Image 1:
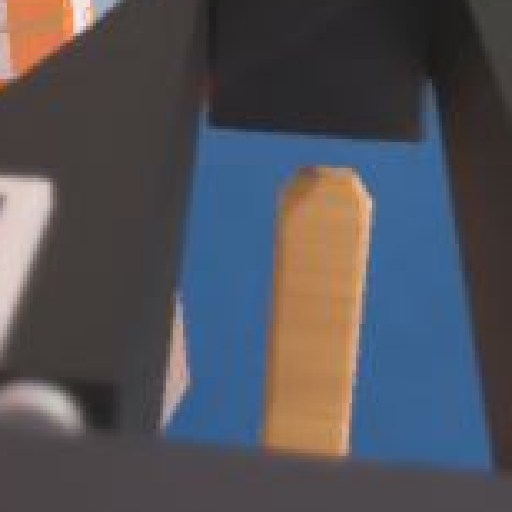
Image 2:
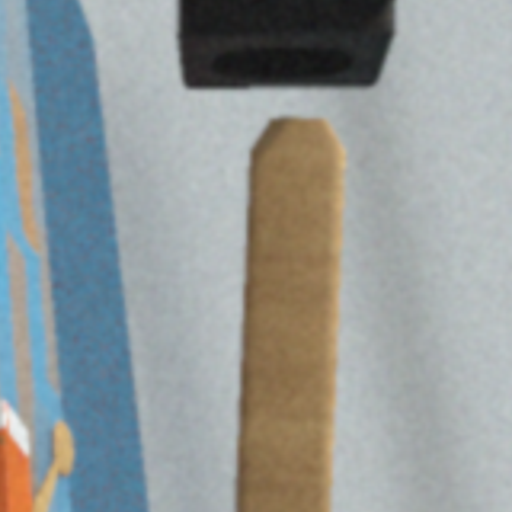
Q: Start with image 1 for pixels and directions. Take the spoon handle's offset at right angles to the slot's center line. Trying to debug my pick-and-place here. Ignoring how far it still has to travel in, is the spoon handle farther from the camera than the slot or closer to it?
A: Closer
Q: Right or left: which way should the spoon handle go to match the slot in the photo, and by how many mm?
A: Left, 2.4 mm
